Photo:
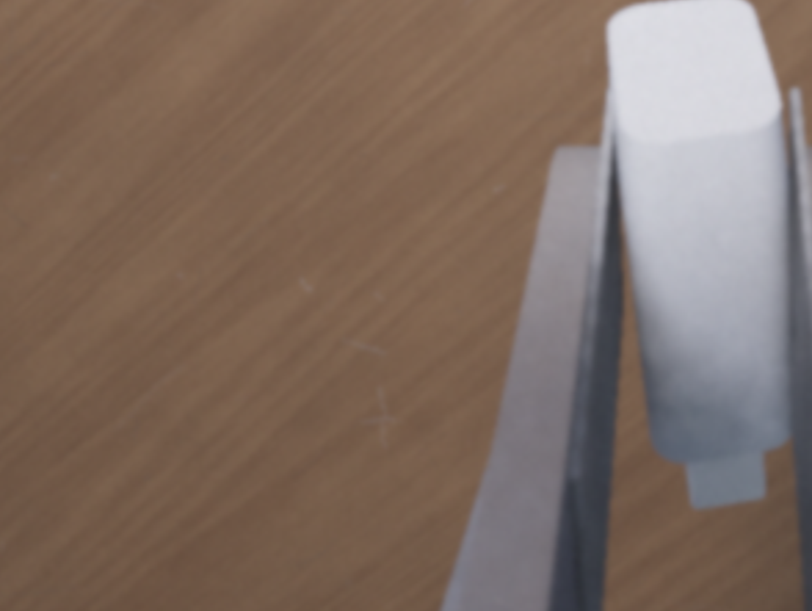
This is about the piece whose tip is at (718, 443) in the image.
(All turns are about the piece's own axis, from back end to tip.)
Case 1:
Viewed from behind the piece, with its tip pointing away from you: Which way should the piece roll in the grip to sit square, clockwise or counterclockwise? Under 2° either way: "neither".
clockwise
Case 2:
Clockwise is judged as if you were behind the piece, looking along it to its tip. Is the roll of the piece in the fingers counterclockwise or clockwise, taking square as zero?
counterclockwise
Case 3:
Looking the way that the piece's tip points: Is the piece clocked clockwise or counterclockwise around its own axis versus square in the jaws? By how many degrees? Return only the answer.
counterclockwise, 8°
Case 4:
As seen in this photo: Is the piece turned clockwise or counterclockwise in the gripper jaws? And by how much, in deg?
counterclockwise, 8°
